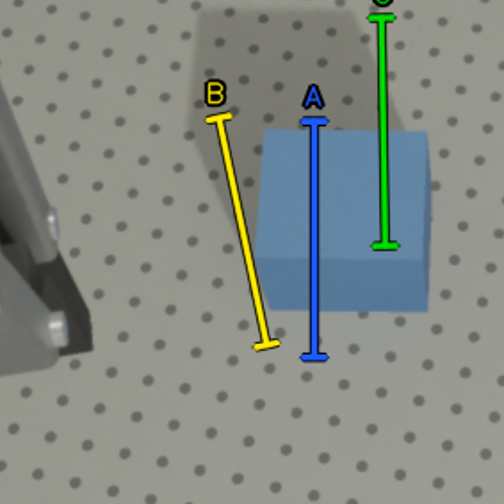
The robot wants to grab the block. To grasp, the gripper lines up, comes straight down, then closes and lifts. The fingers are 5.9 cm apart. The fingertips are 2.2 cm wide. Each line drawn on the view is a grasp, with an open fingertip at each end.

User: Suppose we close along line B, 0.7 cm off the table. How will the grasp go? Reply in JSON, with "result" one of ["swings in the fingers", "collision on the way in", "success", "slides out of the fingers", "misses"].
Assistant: {"result": "slides out of the fingers"}
